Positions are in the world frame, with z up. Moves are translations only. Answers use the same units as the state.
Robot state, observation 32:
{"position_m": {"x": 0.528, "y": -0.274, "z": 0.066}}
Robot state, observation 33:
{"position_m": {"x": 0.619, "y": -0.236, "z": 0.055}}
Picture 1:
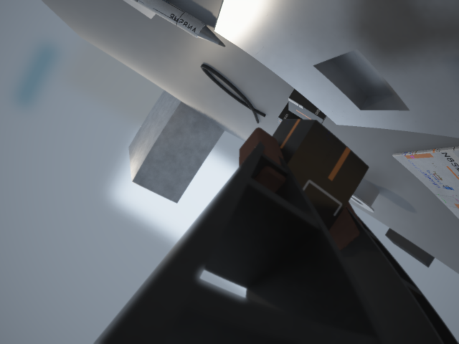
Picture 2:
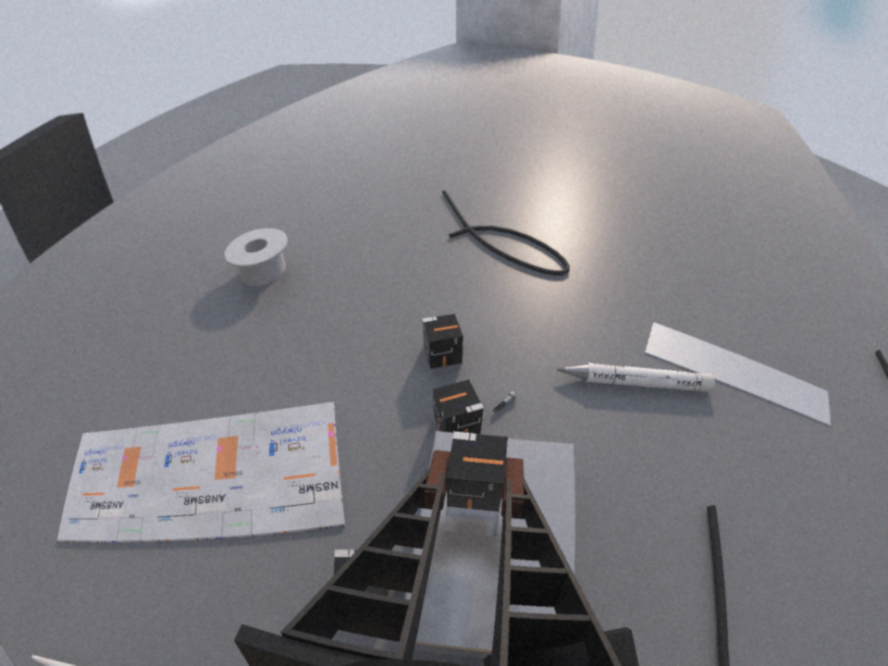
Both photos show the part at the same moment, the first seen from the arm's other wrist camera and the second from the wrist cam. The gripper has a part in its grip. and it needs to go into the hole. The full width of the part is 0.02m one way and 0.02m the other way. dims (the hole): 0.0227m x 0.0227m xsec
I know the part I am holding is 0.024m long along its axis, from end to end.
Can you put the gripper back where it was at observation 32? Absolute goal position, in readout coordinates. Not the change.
{"x": 0.528, "y": -0.274, "z": 0.066}
